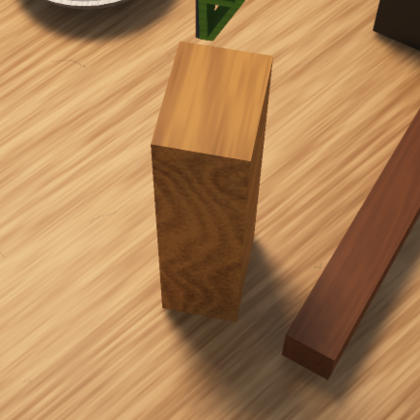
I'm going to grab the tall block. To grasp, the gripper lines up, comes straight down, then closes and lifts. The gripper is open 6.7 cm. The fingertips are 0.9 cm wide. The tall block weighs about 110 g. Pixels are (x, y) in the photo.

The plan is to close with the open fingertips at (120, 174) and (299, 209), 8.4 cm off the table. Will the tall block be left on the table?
No.
